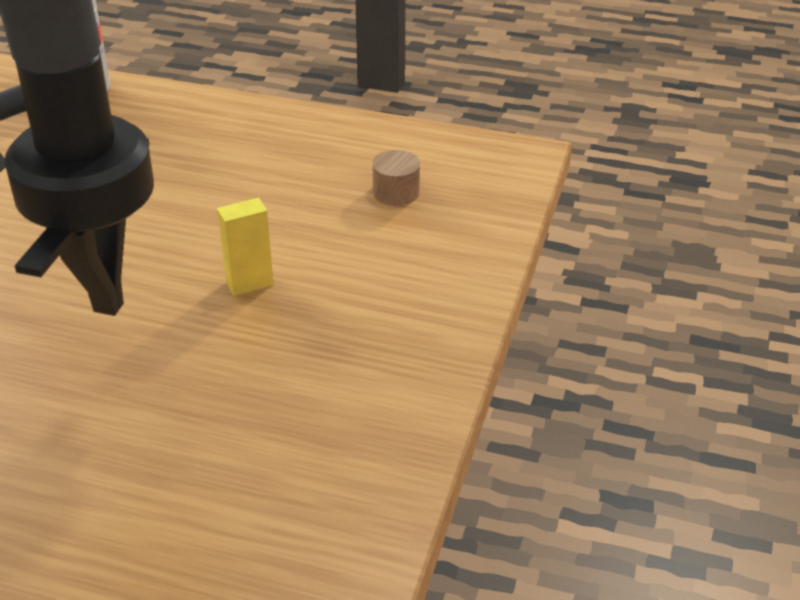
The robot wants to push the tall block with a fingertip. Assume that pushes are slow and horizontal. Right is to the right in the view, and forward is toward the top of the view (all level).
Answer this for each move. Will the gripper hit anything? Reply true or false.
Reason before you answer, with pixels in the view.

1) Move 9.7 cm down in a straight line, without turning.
Path of the gripper's tip: [108, 307] to [132, 419]
Height above the table: 9.0 cm to -0.7 cm
After 9.1 cm, a finger hits the table at [141, 413].
Answer: true
